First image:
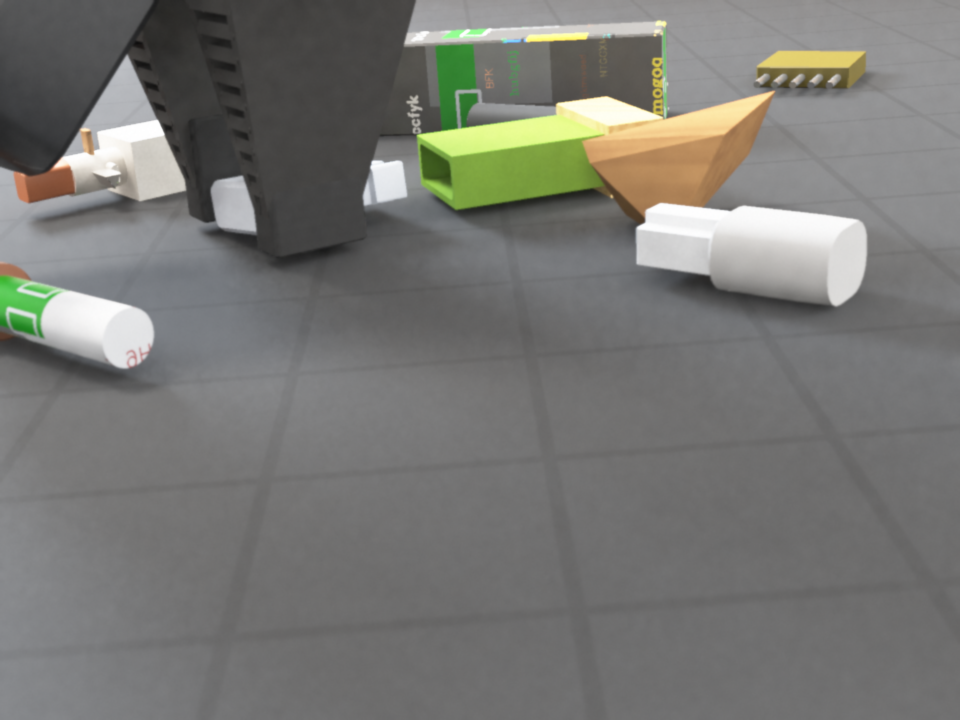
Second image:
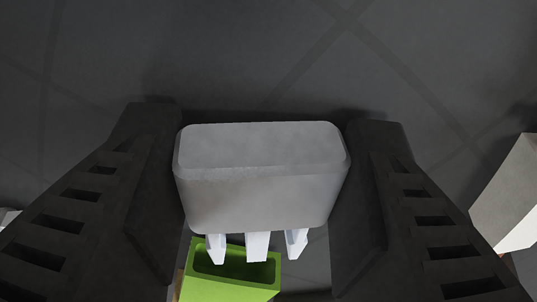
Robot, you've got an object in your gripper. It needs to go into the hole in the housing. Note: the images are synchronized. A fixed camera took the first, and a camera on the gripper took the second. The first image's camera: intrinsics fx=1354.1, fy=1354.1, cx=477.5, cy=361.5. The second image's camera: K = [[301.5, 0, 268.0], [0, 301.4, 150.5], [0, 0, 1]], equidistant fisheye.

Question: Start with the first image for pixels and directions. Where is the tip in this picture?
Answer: (382, 178)

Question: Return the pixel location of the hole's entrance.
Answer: (435, 171)

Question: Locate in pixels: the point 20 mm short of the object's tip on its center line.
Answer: (299, 195)

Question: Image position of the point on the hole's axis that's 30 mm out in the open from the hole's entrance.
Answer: (300, 191)

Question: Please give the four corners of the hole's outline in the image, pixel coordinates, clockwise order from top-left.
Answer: (419, 142), (450, 162), (453, 201), (422, 179)

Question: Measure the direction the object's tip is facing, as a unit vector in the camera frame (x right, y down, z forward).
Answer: [0.83, -0.24, 0.50]

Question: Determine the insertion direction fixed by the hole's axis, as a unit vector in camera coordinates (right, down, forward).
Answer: [0.94, -0.18, 0.28]

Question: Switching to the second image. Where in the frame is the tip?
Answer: (254, 247)

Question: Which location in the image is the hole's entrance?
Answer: (235, 264)

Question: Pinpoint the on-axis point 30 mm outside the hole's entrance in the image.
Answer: (272, 206)

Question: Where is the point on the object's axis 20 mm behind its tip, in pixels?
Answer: (258, 200)

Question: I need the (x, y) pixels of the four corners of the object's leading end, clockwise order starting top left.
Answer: (213, 235), (292, 230), (297, 258), (214, 264)

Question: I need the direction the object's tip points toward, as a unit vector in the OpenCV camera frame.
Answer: [-0.07, 0.68, 0.73]

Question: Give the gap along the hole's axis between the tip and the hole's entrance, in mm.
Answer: 11.4

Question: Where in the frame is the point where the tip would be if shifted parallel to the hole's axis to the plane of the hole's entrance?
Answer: (242, 264)

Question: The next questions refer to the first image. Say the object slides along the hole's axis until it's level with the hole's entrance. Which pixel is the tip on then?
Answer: (433, 171)

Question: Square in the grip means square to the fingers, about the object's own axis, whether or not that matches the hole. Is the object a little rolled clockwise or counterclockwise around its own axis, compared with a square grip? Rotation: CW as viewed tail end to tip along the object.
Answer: counterclockwise

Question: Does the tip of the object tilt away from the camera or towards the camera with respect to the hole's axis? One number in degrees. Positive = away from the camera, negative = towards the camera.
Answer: 14

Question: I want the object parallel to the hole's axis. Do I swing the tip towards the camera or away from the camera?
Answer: towards

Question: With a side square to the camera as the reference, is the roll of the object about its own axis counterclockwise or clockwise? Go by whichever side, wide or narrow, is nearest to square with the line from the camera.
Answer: clockwise

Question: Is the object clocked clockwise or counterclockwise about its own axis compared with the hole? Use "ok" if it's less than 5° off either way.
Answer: counterclockwise

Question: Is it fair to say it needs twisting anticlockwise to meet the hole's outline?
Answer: No

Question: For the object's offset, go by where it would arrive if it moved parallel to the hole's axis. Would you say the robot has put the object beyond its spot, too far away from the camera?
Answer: Yes

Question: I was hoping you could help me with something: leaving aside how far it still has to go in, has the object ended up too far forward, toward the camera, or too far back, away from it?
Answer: back

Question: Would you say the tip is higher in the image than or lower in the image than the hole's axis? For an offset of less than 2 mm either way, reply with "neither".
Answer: neither

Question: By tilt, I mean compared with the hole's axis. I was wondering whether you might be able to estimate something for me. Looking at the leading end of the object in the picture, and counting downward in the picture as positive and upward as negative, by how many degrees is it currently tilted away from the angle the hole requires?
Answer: -2°

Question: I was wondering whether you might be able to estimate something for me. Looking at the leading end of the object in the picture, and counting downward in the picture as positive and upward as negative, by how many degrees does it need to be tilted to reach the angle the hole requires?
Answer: +2°

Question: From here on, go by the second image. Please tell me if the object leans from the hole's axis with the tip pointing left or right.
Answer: right

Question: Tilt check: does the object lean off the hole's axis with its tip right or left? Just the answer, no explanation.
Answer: right
